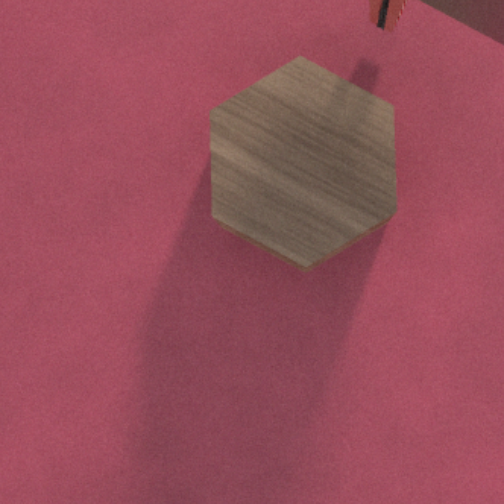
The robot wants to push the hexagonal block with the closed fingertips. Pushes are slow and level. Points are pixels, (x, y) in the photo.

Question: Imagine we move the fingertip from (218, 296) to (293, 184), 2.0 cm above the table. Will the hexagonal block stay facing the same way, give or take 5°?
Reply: Yes.
